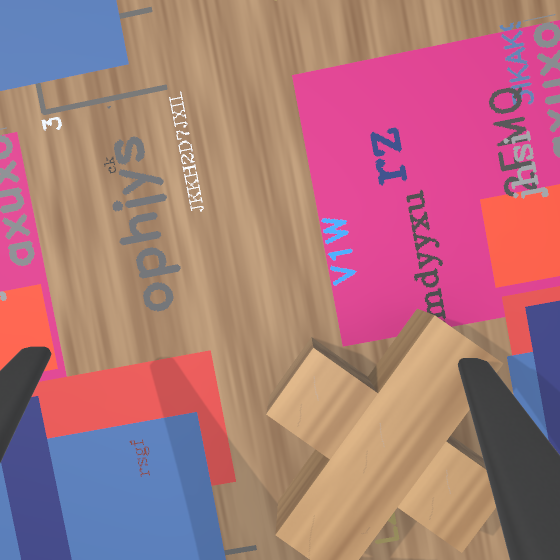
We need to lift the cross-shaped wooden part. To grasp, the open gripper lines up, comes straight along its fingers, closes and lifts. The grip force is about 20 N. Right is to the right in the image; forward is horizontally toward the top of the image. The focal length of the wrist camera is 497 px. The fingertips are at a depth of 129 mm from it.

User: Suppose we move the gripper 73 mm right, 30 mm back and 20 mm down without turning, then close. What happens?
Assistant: A finger hits the cross-shaped wooden part on the way in.

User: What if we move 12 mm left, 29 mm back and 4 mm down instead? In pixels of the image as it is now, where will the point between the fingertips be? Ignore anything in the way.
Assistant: (208, 462)

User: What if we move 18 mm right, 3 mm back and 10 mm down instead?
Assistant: (318, 362)
